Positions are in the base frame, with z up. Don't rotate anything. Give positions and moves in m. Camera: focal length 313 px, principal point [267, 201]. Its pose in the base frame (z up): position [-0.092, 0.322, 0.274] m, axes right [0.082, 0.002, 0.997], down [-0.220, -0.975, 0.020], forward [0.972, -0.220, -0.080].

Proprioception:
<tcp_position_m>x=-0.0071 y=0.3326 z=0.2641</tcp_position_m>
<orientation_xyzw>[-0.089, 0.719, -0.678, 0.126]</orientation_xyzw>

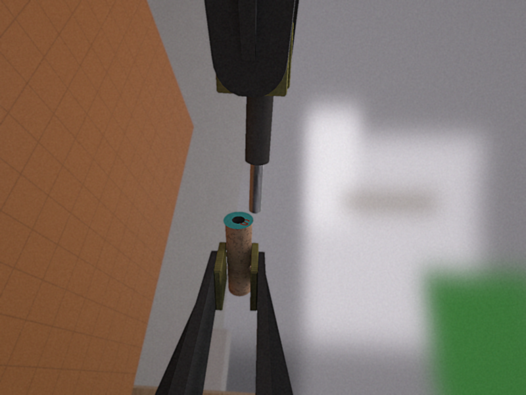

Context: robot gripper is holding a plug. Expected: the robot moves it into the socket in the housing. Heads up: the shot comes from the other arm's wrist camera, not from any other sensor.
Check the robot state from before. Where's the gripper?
x=-0.0071 y=0.3326 z=0.2641
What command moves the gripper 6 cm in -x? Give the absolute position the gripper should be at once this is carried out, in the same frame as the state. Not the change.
x=-0.0671 y=0.3326 z=0.2641
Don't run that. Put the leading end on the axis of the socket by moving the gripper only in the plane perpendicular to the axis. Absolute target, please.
x=-0.0052 y=0.3336 z=0.2583
